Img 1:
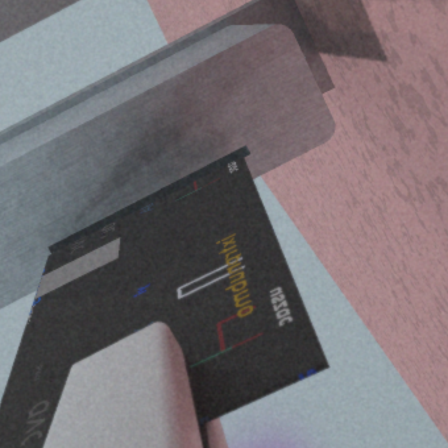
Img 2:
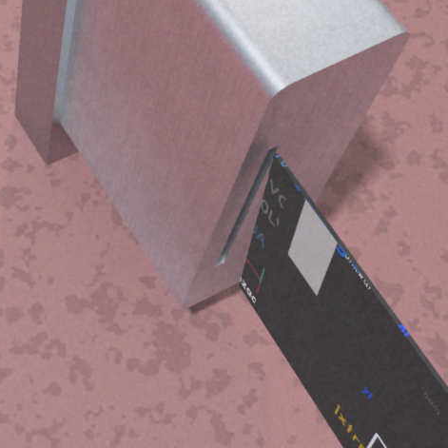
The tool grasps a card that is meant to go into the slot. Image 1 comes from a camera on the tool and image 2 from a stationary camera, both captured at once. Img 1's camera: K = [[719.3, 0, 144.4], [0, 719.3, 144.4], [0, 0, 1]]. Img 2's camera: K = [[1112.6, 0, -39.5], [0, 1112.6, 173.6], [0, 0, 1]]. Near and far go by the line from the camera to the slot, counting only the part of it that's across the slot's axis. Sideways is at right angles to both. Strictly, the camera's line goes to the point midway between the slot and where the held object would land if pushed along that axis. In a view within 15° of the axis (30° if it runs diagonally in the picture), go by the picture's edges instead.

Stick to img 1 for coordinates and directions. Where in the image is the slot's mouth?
[148, 200]

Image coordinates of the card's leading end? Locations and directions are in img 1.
[144, 208]

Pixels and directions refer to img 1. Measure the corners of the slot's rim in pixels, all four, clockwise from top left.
[47, 247], [246, 144], [251, 154], [52, 256]

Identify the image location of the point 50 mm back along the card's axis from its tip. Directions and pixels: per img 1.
[141, 311]

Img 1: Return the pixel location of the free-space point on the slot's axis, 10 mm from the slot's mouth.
[151, 210]

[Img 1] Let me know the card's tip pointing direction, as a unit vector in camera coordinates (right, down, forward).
[0.01, -0.28, 0.96]

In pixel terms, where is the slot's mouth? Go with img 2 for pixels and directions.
[243, 211]

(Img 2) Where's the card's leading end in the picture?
[256, 224]

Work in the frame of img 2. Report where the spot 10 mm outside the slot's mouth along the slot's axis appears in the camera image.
[269, 248]

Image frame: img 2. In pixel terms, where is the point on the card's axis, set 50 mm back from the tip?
[390, 422]

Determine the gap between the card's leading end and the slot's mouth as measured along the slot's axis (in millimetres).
4.4 mm

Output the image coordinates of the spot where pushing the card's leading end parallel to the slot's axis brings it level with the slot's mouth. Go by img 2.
[244, 209]

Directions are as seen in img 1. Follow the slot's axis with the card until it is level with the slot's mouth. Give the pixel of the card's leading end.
[143, 203]

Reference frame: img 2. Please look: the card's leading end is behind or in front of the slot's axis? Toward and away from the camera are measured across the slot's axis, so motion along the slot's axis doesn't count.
in front

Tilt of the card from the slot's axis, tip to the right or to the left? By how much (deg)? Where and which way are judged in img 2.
right, 1.4°

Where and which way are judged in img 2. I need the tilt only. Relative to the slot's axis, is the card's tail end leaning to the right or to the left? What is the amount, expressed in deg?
left, 1.4°

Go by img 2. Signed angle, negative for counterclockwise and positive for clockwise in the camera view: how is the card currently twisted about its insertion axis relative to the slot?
-1.5°

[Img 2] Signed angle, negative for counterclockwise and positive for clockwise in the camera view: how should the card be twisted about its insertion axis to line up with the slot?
1.5°

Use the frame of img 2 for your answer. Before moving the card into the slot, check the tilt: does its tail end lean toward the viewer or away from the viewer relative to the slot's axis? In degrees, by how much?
toward, 7.6°

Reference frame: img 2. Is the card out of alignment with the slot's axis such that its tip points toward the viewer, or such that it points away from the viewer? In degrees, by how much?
away, 7.6°
